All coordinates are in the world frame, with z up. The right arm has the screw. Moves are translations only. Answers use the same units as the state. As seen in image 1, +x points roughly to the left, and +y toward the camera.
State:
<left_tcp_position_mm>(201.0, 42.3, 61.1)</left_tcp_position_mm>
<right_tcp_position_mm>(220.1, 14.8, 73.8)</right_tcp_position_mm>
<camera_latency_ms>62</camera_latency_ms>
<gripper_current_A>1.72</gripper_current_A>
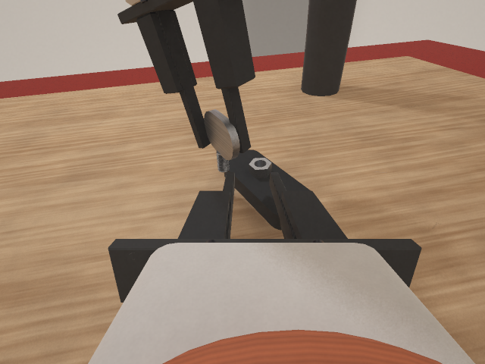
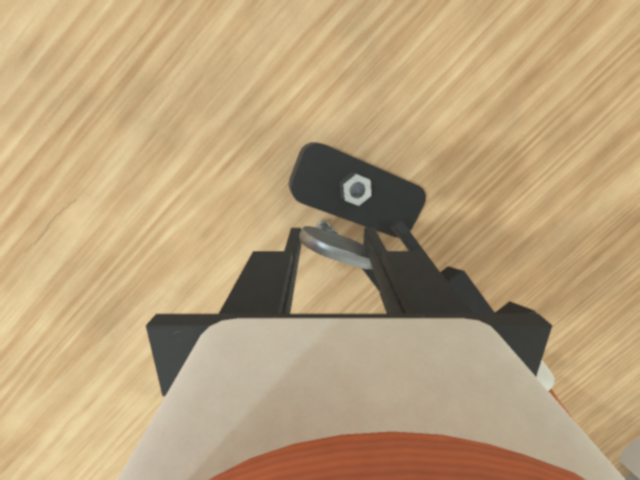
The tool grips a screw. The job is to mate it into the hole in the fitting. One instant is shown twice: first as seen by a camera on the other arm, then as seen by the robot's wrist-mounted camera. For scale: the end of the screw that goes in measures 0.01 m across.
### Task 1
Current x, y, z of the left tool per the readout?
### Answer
(201.0, 42.3, 61.1)

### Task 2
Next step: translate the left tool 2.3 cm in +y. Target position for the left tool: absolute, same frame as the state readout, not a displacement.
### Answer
(201.0, 65.3, 61.1)

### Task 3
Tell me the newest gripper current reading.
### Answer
1.72 A
